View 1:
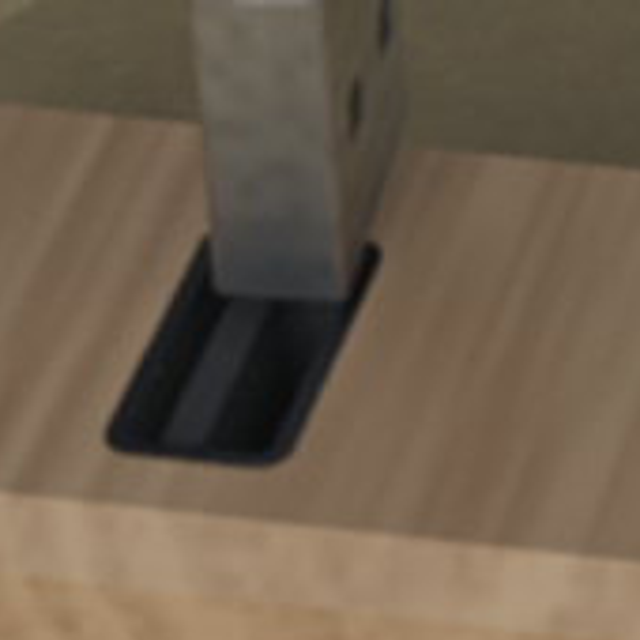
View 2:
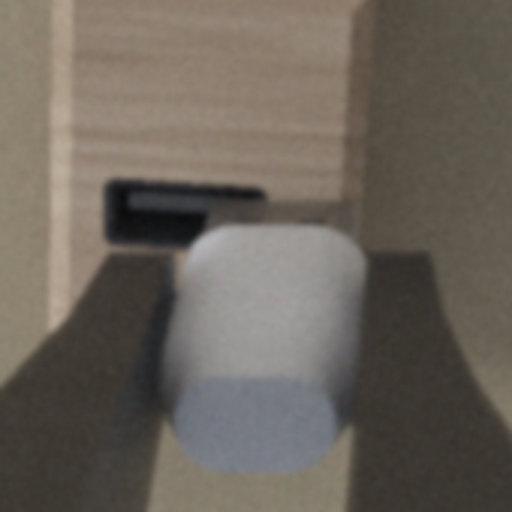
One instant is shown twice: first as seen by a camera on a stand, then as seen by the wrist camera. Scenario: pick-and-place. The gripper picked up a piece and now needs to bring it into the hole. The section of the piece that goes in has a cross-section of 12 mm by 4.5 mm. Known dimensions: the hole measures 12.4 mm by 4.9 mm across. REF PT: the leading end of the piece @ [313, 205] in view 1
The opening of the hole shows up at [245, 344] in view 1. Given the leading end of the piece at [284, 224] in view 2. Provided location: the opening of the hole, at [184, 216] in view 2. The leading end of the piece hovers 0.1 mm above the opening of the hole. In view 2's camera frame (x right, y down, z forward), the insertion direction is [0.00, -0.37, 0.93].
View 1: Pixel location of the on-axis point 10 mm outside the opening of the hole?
[224, 84]

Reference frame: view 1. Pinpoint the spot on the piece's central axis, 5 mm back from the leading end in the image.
[304, 79]

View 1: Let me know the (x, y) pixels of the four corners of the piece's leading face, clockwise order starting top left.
[282, 108], [410, 117], [346, 307], [212, 298]

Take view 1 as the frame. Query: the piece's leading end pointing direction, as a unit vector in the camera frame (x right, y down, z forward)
[-0.03, 0.78, 0.62]

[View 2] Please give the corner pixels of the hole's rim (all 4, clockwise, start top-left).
[111, 184], [260, 193], [257, 248], [110, 238]

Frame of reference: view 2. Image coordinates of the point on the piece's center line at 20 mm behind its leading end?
[270, 320]

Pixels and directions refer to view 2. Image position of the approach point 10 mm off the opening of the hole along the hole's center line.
[173, 261]

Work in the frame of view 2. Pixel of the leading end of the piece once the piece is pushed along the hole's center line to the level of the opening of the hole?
[284, 223]

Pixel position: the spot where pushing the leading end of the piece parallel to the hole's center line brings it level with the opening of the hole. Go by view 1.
[314, 209]

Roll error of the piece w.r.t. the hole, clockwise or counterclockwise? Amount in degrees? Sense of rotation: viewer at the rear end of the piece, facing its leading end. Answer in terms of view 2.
4° counterclockwise

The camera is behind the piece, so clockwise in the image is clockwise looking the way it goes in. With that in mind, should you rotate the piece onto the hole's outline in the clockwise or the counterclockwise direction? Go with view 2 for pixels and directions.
Rotate it in the clockwise direction.
